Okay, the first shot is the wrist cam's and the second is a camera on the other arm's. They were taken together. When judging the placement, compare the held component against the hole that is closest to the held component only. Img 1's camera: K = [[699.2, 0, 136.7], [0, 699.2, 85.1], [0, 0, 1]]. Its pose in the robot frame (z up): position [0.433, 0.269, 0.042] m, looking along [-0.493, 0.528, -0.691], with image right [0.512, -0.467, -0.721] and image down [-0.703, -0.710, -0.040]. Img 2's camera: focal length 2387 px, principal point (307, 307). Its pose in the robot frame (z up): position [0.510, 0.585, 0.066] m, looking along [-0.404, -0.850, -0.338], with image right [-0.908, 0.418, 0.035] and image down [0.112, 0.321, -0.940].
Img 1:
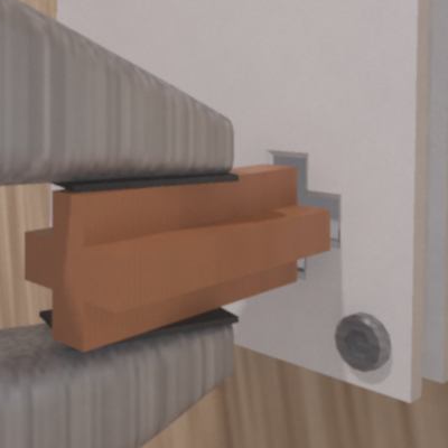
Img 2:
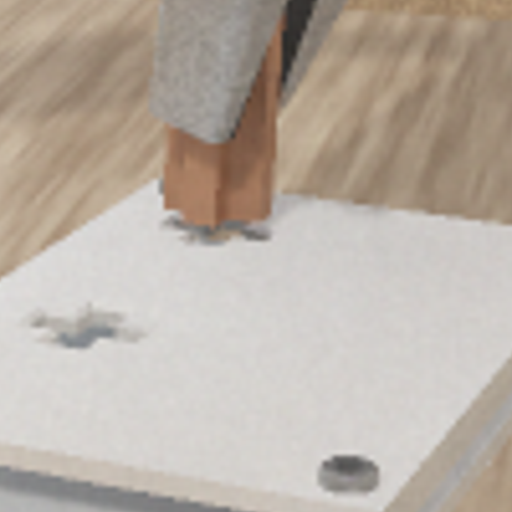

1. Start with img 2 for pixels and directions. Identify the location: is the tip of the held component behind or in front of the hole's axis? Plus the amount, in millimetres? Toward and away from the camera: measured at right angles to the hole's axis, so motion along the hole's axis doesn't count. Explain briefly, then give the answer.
Img 2: leading end at (217, 212), hole at (219, 227)
Img 1: leading end at (280, 221), hole at (285, 213)
Let g be the gap along the axis, d the offset away from img 2's camera, and s the offset to the right in img 2
s ≈ -0.3 mm
In img 2 it looks 2.1 mm out along the axis: 0.95 g + 0.31 d = 2.1
In img 1 it looks 0.9 mm across the axis (down is positive): 0.99 d + 0.12 s = 0.9
Solving: g = 1.9 mm, d = 0.9 mm
Final answer: 0.9 mm behind
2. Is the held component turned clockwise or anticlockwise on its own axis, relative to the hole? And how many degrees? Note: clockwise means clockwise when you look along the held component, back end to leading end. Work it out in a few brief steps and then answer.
Across its leading end, its midline runs from (170, 204) to (265, 219)
Matched to the hole, that would run from (170, 204) to (265, 219)
So it's rolled about 0°
Final answer: 0°
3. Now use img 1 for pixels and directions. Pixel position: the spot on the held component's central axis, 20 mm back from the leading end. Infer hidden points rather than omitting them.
(170, 246)
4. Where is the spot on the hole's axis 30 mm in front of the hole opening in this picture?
(112, 239)
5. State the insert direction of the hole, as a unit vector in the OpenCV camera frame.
[0.72, 0.04, 0.69]
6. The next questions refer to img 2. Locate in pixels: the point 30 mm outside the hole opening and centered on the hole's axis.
(224, 13)
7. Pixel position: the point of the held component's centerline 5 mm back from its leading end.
(219, 177)
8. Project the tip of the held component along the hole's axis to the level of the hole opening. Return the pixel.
(217, 225)
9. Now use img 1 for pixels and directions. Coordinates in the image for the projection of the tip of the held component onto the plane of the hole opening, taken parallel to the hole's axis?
(289, 220)
